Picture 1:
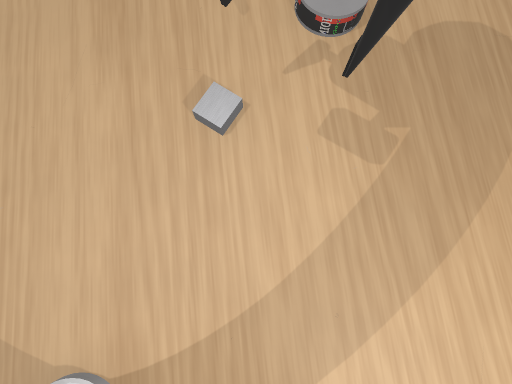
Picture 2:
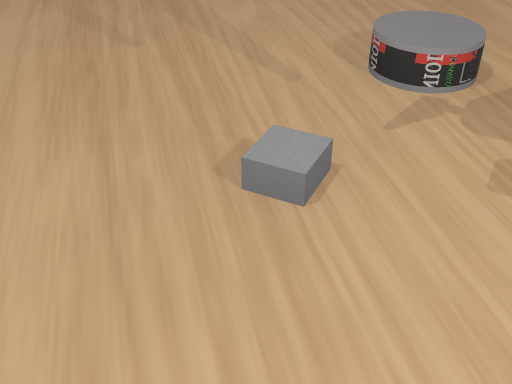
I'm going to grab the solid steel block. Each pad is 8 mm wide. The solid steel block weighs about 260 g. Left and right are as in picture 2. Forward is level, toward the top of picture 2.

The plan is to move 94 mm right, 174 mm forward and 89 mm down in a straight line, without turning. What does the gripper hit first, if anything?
Nothing
